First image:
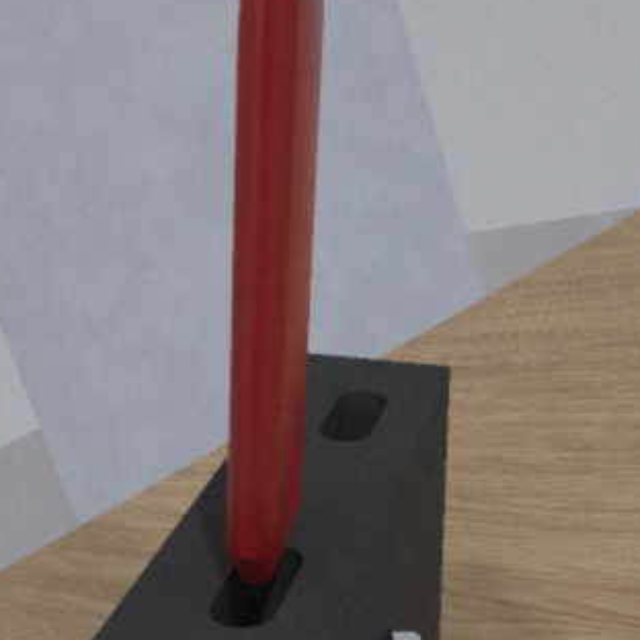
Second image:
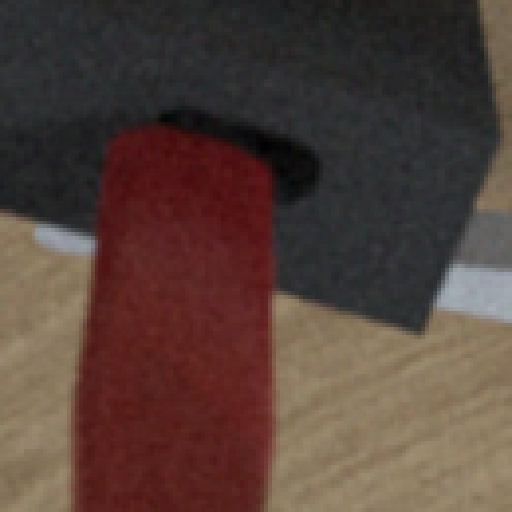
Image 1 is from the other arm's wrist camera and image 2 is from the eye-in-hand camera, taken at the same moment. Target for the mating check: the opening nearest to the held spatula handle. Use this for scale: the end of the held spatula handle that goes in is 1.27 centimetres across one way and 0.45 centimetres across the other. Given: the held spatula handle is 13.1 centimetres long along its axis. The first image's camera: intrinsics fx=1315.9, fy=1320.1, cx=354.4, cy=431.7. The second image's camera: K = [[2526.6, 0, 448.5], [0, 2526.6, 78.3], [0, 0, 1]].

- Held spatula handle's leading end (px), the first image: (263, 561)
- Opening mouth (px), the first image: (257, 583)
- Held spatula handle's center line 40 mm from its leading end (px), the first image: (279, 106)
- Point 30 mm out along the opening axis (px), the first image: (247, 246)
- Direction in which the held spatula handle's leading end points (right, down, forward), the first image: [-0.06, 0.90, 0.43]
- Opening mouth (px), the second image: (233, 155)
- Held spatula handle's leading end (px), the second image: (190, 150)
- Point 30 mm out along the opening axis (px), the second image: (221, 346)
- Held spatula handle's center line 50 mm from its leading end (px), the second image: (171, 466)
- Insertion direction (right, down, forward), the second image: [-0.05, -0.40, 0.92]
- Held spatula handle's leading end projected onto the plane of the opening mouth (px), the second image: (190, 148)
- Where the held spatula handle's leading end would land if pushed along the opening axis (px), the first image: (263, 564)
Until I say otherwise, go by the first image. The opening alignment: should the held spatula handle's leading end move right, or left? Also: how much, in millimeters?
Left, 0.5 mm
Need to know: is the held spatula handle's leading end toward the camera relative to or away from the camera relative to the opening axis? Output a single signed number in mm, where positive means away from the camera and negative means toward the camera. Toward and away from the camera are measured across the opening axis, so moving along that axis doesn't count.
3.3
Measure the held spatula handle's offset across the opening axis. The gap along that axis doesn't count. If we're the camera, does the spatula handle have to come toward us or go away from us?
toward us
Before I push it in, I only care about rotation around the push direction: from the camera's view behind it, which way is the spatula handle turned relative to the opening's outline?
Counterclockwise
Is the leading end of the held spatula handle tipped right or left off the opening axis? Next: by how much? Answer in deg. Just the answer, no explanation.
Left, 3°
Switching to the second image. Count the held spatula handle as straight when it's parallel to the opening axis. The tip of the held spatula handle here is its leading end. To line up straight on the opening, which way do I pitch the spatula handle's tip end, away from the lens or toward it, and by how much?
Toward the lens, 3°
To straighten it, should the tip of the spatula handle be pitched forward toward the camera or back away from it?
The tip should be pitched forward toward the camera.
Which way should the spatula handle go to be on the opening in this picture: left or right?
right
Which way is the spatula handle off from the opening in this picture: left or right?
left
